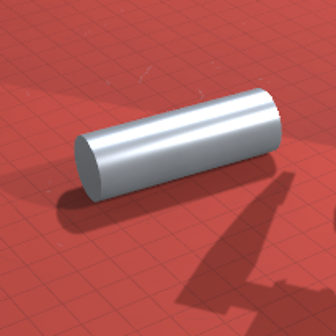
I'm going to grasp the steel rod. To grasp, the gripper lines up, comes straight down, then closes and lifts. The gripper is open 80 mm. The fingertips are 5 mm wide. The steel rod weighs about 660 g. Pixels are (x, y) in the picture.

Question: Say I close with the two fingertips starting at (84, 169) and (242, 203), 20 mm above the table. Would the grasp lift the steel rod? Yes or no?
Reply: No
